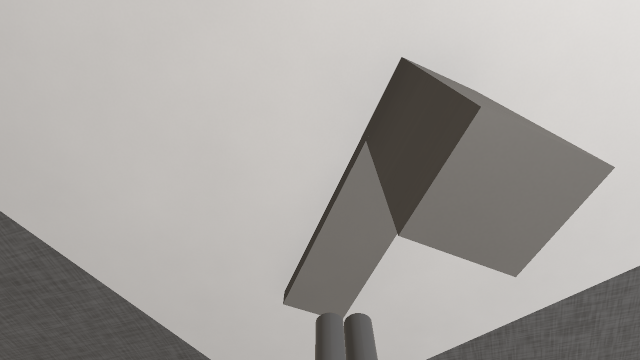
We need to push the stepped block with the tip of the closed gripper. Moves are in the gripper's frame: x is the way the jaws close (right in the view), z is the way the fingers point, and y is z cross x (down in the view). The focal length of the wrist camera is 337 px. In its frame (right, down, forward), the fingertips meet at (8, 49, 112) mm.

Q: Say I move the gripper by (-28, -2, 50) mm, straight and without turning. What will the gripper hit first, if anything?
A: Nothing

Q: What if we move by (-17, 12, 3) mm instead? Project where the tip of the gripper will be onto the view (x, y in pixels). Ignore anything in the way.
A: (292, 341)

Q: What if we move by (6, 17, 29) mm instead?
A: (351, 298)
